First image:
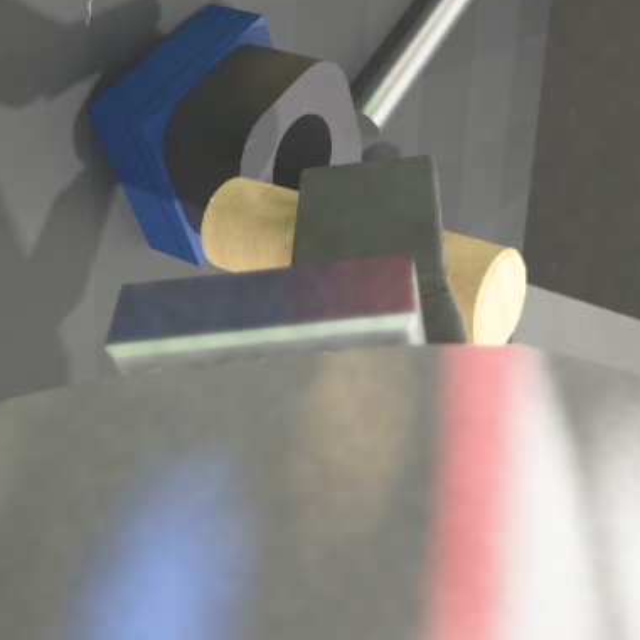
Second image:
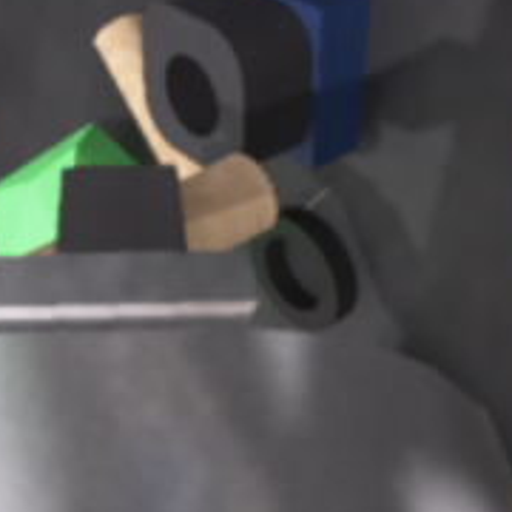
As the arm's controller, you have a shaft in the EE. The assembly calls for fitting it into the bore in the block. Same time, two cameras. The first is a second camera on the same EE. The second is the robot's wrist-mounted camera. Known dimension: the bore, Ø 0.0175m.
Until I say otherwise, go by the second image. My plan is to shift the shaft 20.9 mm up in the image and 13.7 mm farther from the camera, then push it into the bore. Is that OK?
Yes. It's already straight, so go ahead.
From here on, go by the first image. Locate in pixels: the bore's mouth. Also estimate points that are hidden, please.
(303, 160)
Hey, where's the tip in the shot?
(229, 221)
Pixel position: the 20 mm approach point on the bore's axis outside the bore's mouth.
(396, 187)
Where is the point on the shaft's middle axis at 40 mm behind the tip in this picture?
(447, 286)
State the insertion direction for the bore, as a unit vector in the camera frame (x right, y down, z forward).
[-0.85, -0.22, 0.48]
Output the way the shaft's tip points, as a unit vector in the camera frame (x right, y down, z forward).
[-0.85, -0.18, 0.50]
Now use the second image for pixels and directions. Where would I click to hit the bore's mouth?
(190, 96)
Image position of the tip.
(252, 190)
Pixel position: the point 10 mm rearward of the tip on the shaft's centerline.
(209, 212)
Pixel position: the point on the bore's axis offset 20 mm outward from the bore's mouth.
(106, 128)
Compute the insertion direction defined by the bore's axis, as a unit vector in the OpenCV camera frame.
[0.82, -0.33, 0.47]
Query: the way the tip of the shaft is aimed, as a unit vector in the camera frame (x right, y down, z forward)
[0.82, -0.36, 0.44]
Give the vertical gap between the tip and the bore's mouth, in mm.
4.4 mm
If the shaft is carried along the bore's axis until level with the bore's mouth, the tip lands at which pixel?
(270, 182)
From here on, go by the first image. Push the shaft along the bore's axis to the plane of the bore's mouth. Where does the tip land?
(208, 214)
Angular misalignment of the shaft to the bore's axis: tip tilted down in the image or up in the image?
down
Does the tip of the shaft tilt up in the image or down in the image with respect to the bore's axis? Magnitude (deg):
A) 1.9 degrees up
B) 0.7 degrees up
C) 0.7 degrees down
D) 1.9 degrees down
D
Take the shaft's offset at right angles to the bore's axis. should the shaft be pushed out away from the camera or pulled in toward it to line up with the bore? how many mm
pushed out away from the camera, 21.1 mm
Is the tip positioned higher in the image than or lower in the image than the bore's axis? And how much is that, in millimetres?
lower, 13.5 mm
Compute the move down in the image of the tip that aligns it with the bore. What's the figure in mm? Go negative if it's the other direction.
-13.5
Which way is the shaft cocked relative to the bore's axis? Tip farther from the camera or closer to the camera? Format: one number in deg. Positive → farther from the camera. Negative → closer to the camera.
+1.4
